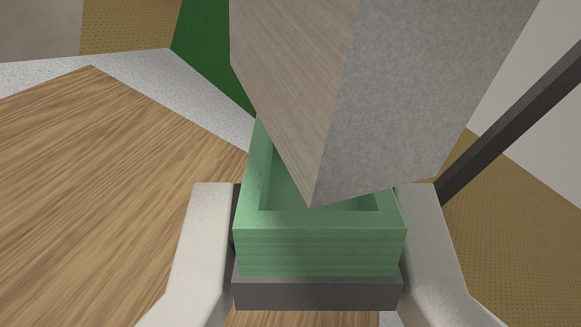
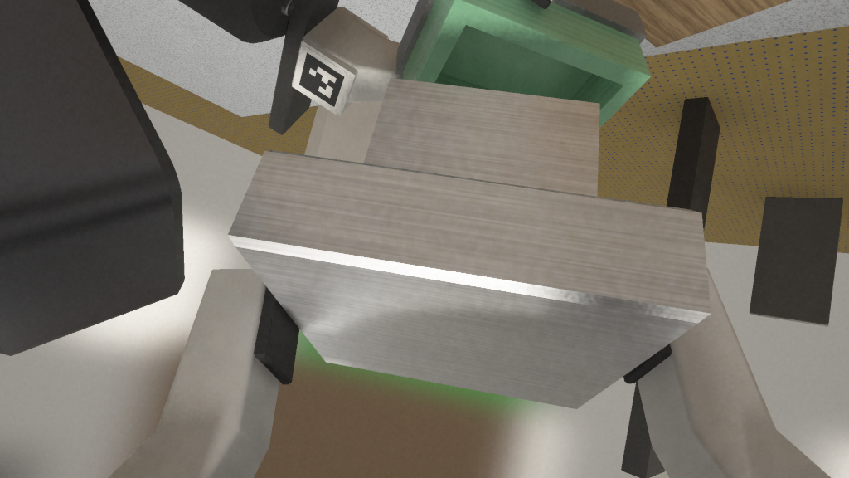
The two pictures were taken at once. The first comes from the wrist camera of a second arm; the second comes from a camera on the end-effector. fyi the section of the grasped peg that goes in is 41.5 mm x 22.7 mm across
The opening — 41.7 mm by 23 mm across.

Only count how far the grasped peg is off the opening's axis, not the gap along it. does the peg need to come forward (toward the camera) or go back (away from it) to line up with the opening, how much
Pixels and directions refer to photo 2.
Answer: back, 6.3 mm
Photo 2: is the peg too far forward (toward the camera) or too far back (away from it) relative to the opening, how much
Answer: too far forward, 6.3 mm
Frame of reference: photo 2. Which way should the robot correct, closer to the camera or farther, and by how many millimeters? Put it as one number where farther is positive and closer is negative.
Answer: +6.3 mm
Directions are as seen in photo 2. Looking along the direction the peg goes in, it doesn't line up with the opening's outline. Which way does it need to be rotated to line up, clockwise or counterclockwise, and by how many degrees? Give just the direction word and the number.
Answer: clockwise 23.5
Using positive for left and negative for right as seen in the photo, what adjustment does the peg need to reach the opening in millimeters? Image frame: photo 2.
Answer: -8.6 mm
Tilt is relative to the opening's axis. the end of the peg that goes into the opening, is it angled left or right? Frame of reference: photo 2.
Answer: right
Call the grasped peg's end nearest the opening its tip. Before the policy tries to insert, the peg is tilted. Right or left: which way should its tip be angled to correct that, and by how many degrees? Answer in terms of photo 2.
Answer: Left, 11.1 degrees
